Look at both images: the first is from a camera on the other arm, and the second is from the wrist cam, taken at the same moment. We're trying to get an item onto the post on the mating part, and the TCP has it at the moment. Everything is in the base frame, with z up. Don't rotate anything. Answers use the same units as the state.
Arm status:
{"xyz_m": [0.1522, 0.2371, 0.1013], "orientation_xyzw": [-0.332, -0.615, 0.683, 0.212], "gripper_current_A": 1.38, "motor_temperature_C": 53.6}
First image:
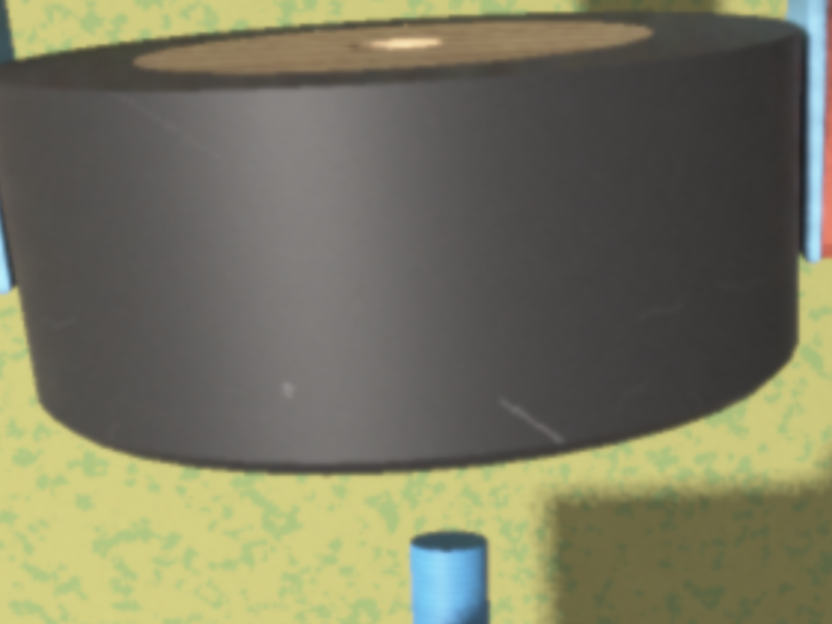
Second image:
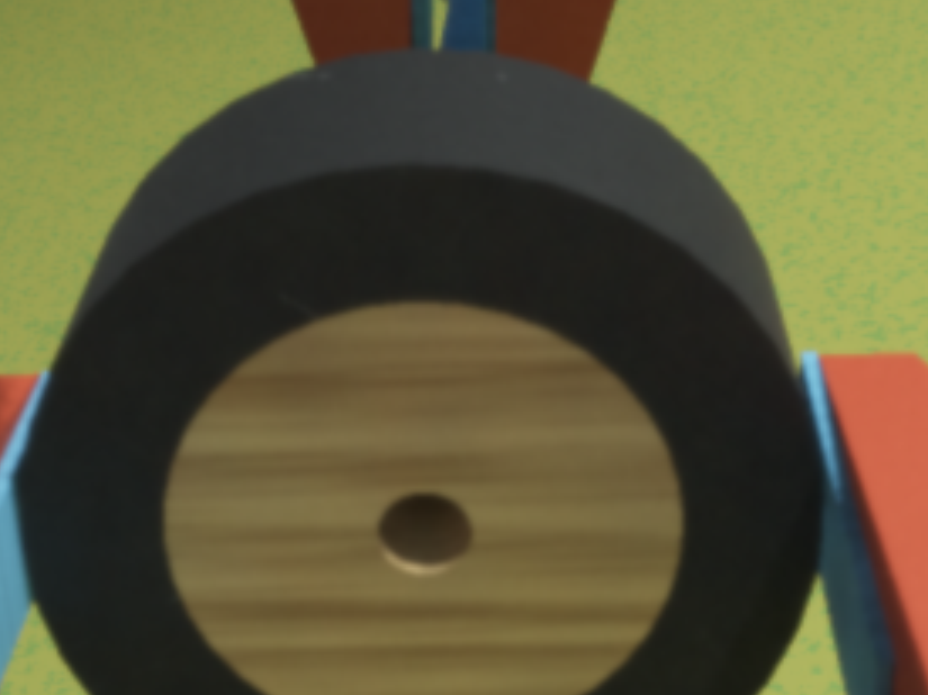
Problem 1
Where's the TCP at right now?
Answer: [0.1522, 0.2371, 0.1013]
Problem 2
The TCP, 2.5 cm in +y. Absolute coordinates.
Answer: [0.1522, 0.2621, 0.1013]
